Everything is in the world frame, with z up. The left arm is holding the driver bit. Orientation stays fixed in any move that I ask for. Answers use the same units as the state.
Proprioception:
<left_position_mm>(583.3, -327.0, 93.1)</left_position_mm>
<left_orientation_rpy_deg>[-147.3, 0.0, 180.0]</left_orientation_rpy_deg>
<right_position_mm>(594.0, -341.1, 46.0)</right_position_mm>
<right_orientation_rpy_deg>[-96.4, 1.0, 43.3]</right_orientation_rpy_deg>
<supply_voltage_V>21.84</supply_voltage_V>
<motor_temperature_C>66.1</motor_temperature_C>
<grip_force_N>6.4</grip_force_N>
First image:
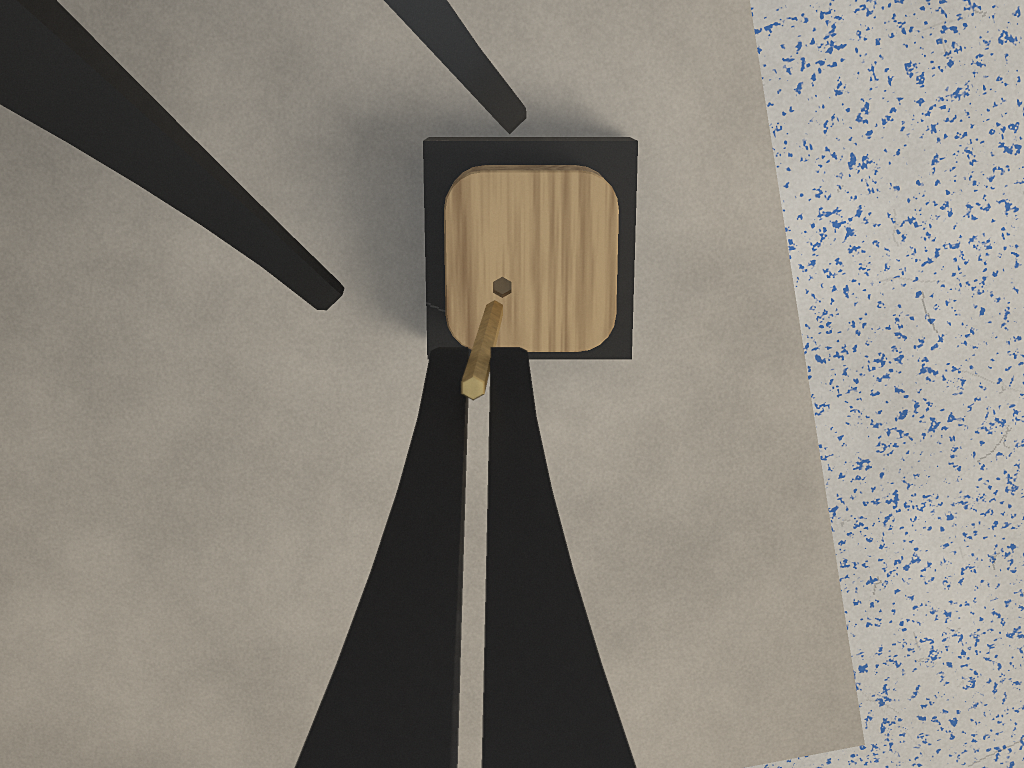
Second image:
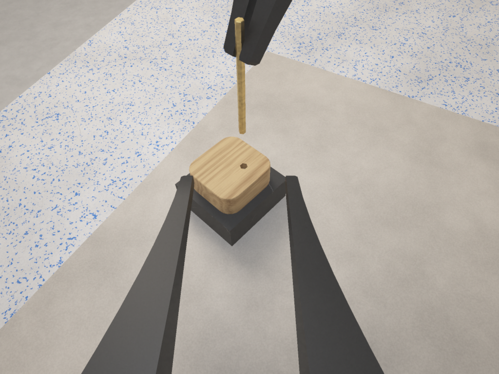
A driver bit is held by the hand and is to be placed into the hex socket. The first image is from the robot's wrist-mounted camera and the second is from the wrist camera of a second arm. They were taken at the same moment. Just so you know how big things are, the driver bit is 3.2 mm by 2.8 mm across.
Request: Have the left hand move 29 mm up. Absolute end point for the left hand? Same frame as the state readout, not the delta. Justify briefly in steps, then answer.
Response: Now at (583.3, -327.0, 93.1)
Move by (0.0, 0.0, 29.0)
x: 583.3 + 0.0 = 583.3
y: -327.0 + 0.0 = -327.0
z: 93.1 + 29.0 = 122.1
Answer: (583.3, -327.0, 122.1)
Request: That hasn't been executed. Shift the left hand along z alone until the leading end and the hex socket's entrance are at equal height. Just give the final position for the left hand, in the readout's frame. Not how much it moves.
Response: (583.3, -327.0, 67.6)
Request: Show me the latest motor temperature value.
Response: 66.1 C
